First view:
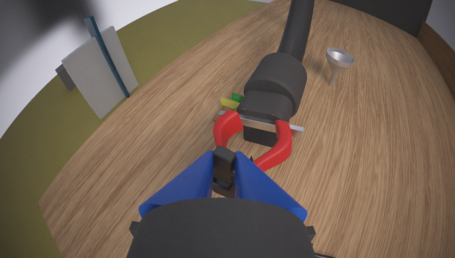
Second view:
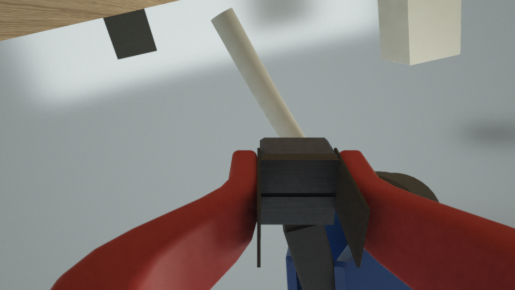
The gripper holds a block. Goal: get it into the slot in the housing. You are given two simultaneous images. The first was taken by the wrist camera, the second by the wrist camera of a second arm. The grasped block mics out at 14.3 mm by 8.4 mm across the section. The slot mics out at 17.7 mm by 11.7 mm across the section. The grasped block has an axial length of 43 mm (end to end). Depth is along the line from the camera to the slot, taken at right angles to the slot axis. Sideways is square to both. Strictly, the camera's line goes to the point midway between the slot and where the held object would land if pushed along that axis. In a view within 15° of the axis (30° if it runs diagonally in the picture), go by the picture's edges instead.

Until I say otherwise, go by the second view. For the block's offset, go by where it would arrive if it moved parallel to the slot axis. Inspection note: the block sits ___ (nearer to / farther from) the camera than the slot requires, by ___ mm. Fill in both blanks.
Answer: Farther from, 1.1 mm
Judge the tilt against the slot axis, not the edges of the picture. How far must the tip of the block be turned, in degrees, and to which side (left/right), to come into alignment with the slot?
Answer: 17 degrees, right
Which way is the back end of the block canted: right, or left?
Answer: It's canted right.
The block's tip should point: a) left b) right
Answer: b
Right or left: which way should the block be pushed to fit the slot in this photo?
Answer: It should be pushed to the left.
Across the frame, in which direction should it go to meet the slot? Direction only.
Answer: left
